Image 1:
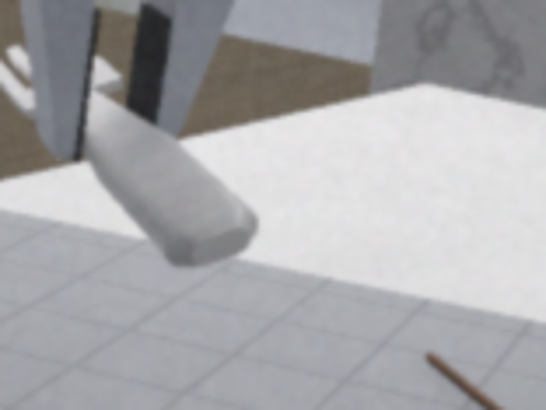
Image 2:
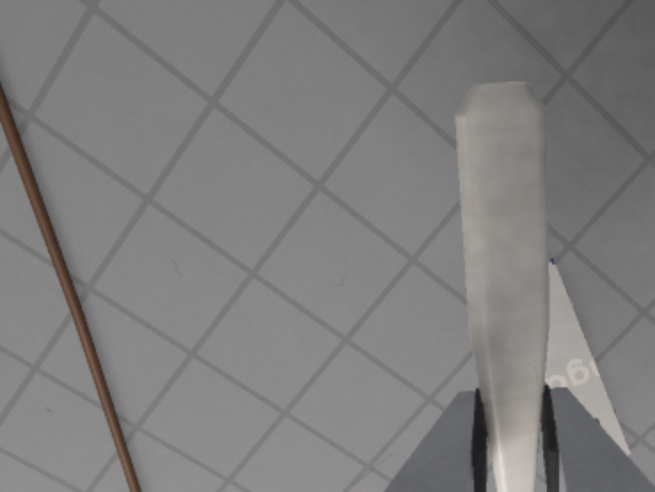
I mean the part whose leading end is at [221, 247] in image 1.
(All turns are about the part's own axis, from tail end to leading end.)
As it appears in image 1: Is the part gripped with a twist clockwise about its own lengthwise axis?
no
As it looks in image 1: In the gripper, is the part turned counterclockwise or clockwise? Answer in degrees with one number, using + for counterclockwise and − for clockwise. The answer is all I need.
23
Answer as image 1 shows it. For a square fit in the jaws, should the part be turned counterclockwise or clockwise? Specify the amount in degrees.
23° clockwise
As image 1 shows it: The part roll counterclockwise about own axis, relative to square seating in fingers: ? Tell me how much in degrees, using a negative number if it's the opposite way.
23
